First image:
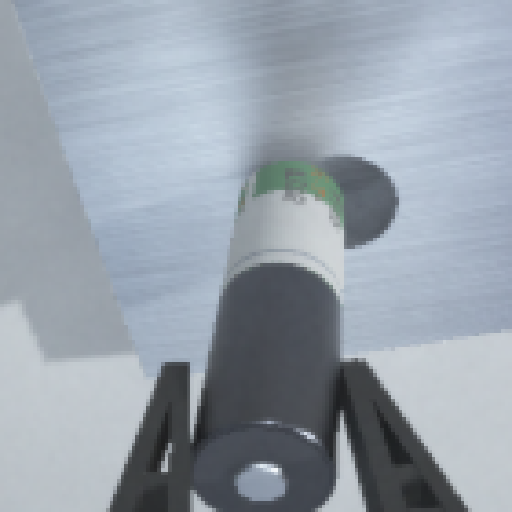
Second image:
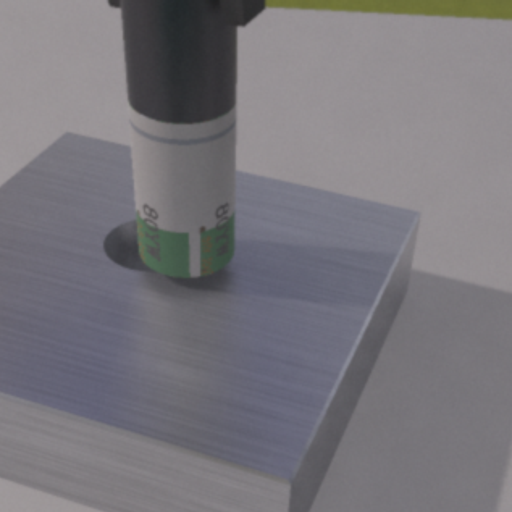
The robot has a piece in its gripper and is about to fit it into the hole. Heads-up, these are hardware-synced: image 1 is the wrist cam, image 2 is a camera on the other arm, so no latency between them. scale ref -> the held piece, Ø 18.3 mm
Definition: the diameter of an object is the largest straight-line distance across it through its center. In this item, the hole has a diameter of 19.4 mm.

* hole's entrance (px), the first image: (343, 203)
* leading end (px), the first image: (291, 206)
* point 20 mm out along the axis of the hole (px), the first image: (343, 270)
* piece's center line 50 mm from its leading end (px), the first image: (270, 397)
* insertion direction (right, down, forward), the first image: [0.11, -0.46, 0.88]
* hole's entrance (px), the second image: (152, 243)
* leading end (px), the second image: (187, 250)
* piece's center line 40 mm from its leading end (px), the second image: (180, 46)
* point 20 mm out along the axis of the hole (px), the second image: (148, 151)
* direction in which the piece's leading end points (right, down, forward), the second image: [-0.04, 0.72, 0.70]
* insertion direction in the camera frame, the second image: [-0.05, 0.74, 0.67]
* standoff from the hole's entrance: 2.5 mm
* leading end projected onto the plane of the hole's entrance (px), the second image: (187, 260)
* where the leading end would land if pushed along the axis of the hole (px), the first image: (291, 198)

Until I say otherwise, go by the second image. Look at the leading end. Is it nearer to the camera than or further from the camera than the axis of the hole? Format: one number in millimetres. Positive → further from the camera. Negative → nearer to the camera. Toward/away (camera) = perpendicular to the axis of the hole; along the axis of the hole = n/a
-6.2

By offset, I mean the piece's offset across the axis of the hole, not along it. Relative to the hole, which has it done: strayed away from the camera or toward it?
toward

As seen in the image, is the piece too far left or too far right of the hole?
Too far right

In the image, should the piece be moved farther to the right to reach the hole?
No

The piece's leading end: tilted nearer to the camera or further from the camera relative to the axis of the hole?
further

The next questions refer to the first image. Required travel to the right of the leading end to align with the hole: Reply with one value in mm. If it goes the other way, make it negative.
9.0
